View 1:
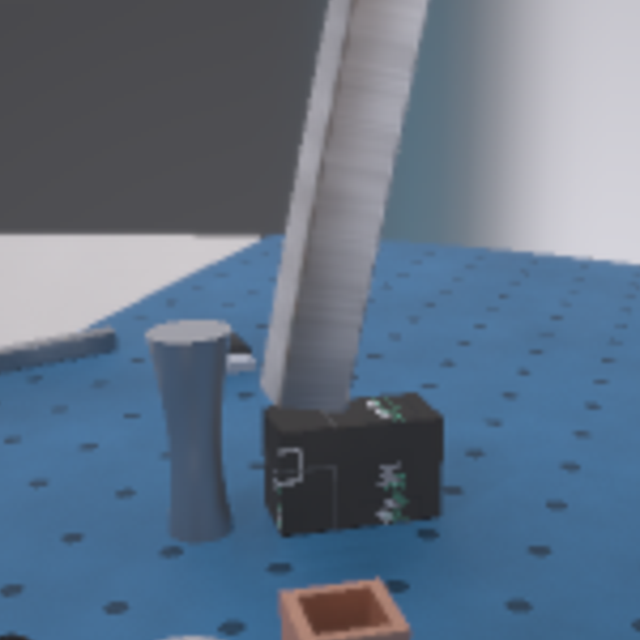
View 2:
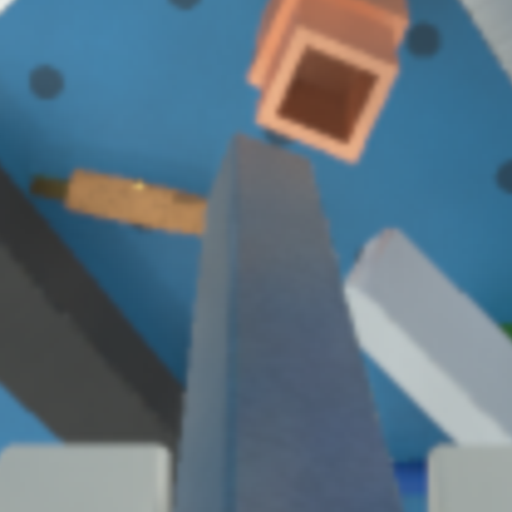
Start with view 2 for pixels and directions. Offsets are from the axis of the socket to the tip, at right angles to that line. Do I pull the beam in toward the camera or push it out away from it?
Pull it in toward the camera, 1 mm.
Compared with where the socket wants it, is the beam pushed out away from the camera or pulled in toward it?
Pushed out
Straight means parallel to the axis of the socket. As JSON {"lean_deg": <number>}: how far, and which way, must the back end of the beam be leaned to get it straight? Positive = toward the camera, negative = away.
{"lean_deg": -10}
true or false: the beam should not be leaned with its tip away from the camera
true
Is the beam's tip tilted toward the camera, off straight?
No.
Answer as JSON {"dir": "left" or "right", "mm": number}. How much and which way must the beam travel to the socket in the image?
{"dir": "right", "mm": 8}
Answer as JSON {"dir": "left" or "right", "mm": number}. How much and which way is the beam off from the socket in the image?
{"dir": "left", "mm": 8}
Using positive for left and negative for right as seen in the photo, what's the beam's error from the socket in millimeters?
+8 mm
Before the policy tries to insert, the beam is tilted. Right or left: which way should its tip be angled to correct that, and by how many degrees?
Right, 4 degrees
